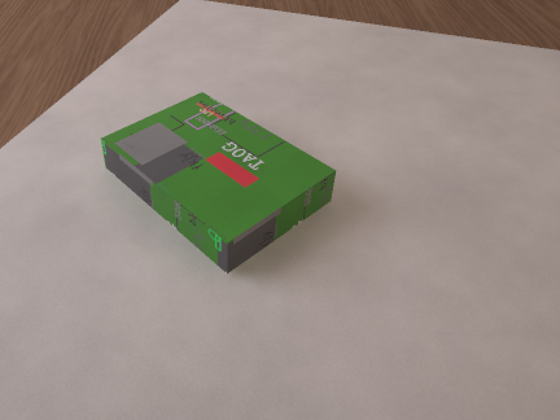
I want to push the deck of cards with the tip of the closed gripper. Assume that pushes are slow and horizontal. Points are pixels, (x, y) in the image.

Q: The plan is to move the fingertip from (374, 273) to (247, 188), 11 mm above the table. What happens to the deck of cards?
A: It slides along with almost no turn.

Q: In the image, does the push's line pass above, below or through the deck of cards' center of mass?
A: Through it

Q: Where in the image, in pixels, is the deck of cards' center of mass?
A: (212, 168)

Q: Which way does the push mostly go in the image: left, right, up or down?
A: left
